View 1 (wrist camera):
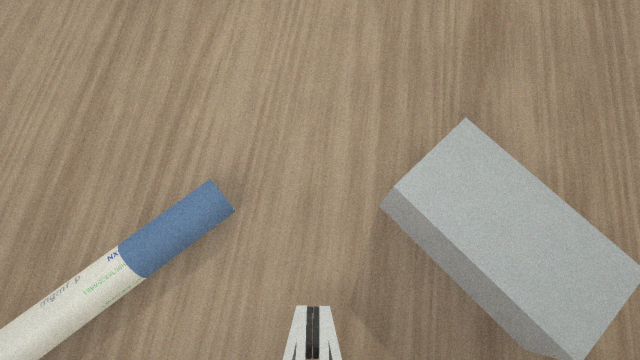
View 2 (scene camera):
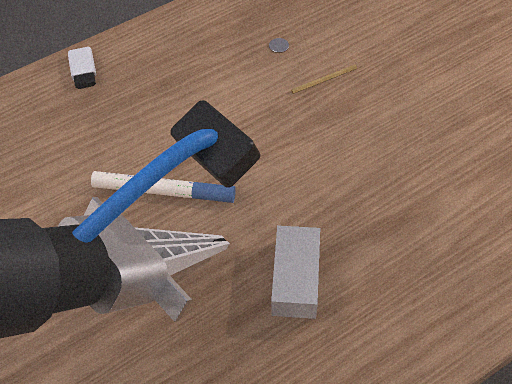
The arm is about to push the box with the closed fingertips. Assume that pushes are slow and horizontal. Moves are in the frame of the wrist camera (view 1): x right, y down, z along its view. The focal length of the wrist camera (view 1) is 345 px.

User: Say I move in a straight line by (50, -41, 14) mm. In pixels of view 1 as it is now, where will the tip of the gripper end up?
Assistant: (442, 193)

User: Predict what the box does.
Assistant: It slides, and turns clockwise by about 25° (seen from above).
